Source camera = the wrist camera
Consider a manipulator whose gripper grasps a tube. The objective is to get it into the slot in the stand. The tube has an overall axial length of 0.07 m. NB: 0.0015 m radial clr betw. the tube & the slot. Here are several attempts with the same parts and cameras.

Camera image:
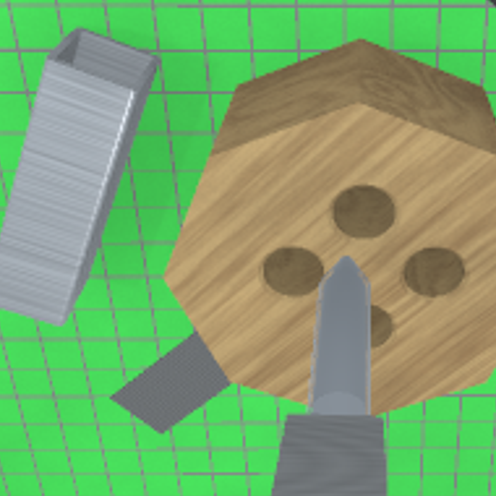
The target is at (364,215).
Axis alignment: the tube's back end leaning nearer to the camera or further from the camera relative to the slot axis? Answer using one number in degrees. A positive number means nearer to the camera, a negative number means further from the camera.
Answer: 0
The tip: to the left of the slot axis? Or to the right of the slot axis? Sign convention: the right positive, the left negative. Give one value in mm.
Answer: -3.3
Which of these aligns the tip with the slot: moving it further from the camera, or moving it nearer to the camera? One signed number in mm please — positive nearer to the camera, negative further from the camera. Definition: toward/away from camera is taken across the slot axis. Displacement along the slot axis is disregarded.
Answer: 8.1
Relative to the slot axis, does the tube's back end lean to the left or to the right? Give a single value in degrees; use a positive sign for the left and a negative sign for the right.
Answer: 0
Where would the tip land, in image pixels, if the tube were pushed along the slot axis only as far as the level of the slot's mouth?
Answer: (347,247)
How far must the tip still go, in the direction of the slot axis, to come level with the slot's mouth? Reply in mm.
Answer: 4.4 mm

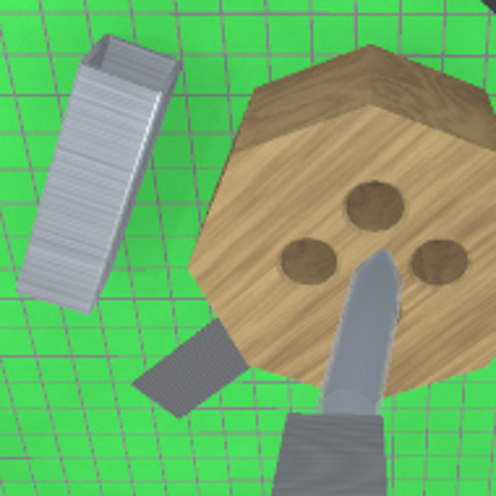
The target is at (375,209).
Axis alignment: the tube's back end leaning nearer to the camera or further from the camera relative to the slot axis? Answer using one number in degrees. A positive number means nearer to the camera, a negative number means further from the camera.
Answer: -2
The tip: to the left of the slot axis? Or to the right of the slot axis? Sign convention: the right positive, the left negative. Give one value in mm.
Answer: 1.6
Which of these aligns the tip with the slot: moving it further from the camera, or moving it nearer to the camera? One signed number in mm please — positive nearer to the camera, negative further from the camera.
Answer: 0.2
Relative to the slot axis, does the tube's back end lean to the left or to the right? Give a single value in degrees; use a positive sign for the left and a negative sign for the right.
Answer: 9
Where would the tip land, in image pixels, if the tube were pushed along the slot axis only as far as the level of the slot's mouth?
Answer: (382,210)
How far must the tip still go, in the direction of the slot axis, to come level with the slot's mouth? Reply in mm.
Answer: 15.8 mm
